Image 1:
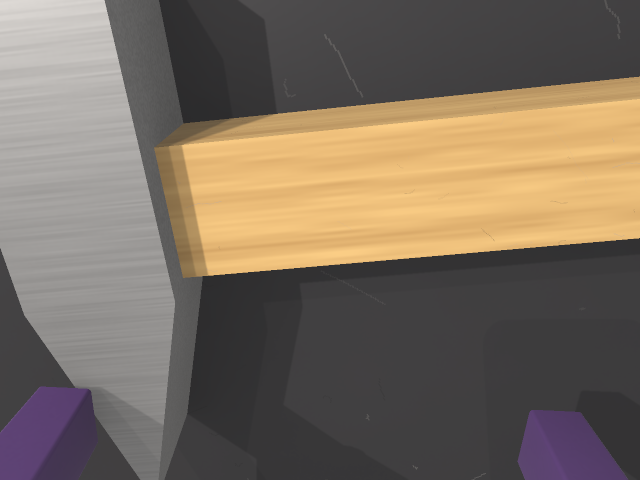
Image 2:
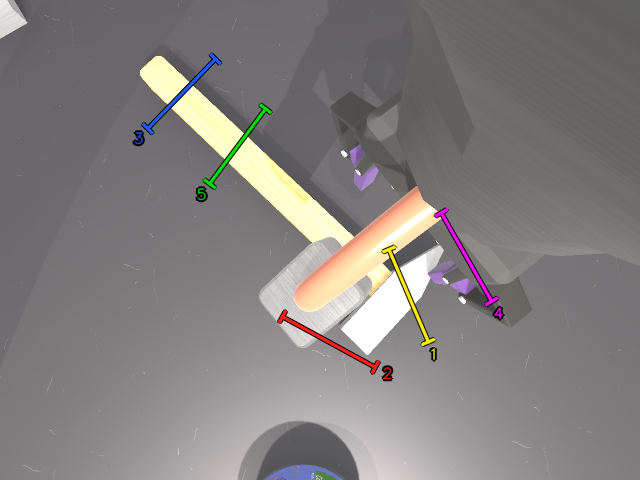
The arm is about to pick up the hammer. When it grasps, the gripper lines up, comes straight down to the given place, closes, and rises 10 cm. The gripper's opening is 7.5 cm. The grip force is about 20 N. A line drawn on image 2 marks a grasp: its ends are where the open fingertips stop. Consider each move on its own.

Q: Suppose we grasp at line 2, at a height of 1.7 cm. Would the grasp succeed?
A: No

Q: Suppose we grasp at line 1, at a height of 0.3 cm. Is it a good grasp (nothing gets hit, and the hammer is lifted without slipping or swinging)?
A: Yes

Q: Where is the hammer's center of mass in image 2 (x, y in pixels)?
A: (370, 281)
